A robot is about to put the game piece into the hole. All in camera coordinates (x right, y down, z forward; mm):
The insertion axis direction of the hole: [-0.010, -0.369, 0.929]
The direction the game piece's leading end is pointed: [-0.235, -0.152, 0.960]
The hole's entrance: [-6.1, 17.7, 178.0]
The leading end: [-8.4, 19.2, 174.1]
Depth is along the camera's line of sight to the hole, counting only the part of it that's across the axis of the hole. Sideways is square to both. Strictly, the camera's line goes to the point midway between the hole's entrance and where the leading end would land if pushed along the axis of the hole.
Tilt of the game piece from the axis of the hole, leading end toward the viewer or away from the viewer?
Away
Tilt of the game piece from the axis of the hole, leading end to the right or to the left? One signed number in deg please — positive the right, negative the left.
-12.1
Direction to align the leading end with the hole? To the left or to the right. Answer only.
Right
